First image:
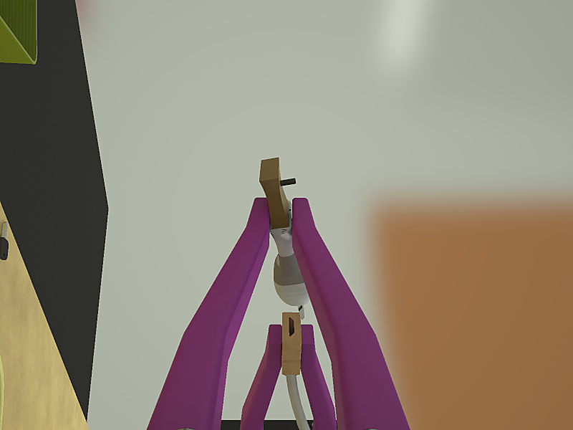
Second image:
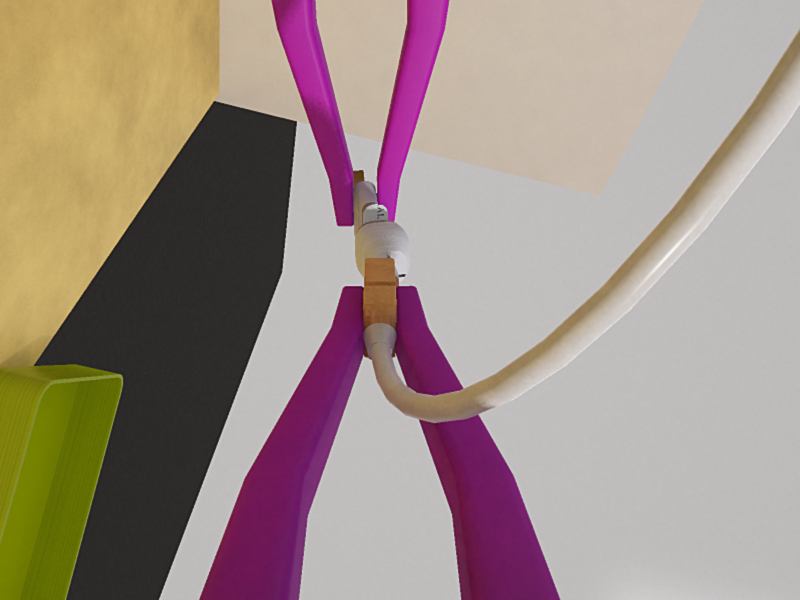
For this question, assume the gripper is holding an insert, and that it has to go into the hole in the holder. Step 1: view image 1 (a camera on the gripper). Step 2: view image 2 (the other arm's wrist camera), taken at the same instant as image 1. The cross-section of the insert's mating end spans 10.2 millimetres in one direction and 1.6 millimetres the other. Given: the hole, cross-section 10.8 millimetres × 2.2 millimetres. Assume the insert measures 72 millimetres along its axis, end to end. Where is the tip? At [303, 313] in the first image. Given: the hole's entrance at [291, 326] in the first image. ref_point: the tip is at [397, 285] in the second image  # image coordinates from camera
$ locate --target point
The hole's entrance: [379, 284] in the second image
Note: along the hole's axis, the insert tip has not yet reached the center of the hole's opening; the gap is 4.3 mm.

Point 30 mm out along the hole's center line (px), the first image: [293, 274]
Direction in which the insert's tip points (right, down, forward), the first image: [0.18, 0.82, 0.54]
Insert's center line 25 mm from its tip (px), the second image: [379, 246]
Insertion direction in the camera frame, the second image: [0.03, 0.56, -0.83]
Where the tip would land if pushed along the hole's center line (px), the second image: [397, 294]
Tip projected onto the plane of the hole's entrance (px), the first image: [302, 320]
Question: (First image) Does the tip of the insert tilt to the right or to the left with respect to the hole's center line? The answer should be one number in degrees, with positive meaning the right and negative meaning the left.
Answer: 11
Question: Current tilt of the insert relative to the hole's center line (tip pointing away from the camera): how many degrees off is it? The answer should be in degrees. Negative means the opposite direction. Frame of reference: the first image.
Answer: -1
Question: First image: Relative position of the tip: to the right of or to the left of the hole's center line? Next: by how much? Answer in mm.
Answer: 4.7 mm right
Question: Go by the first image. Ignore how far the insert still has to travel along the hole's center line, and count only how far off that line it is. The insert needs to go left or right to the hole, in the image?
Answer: Left
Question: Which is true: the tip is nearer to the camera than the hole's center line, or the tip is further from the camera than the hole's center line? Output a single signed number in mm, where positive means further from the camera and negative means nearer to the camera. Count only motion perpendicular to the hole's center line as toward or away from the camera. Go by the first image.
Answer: 3.6
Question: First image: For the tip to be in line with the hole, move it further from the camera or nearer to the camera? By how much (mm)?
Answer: 3.6 mm nearer
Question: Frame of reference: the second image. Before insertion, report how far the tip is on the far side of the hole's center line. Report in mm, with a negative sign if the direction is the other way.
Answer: 3.5
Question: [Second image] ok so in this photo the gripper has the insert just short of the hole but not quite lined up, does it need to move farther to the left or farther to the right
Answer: farther to the left
